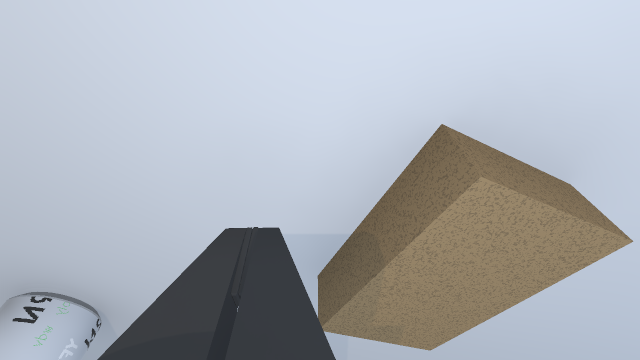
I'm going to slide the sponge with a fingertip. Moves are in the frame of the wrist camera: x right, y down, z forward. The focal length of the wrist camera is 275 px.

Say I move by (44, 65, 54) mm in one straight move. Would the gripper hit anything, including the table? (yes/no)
yes

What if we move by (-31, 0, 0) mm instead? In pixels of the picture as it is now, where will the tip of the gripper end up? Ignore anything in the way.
(166, 233)

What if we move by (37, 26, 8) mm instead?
(355, 297)
